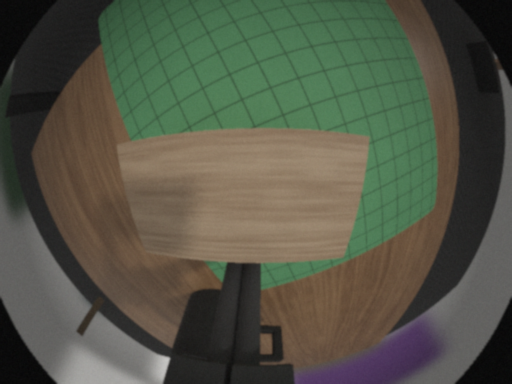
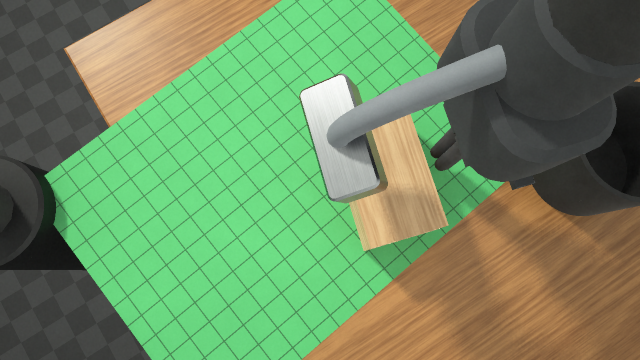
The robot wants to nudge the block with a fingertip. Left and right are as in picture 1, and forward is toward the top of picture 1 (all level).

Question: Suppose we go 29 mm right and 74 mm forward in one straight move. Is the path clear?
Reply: No
